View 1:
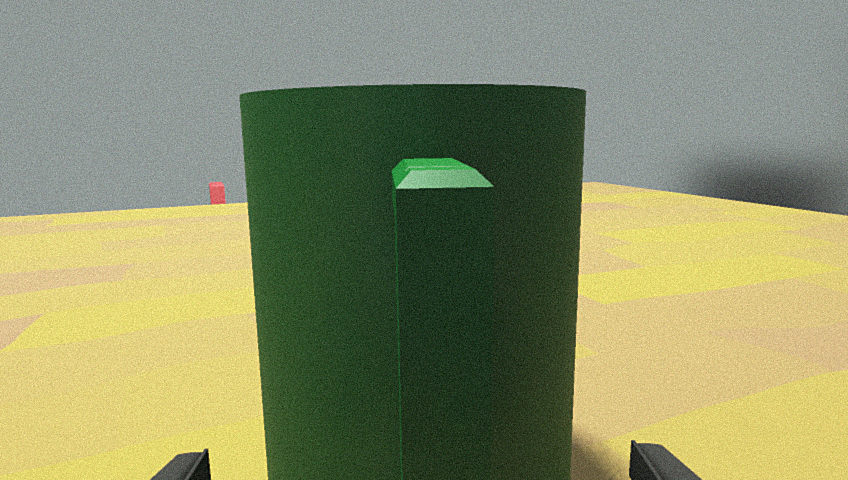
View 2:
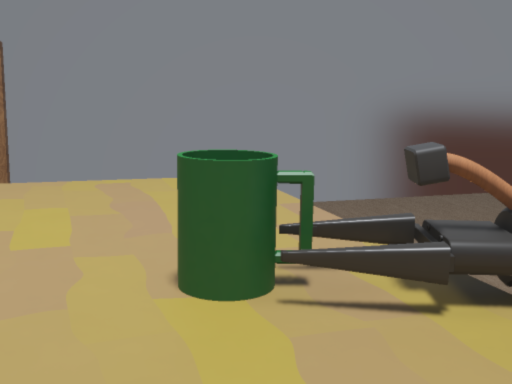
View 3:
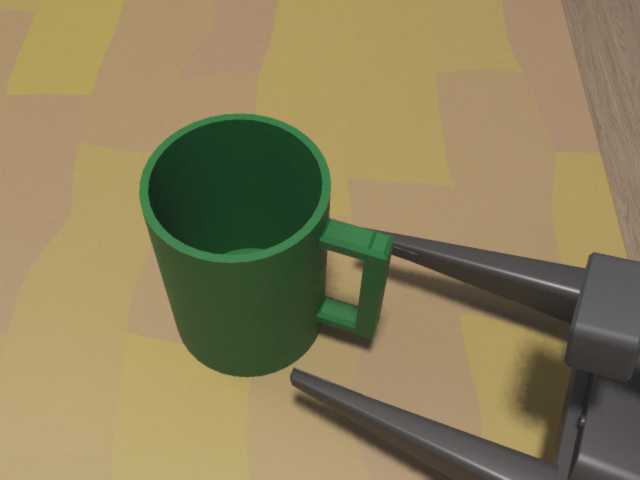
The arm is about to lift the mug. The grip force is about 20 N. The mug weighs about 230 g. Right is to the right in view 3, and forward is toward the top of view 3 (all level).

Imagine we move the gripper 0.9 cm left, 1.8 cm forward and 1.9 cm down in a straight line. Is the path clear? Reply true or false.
false
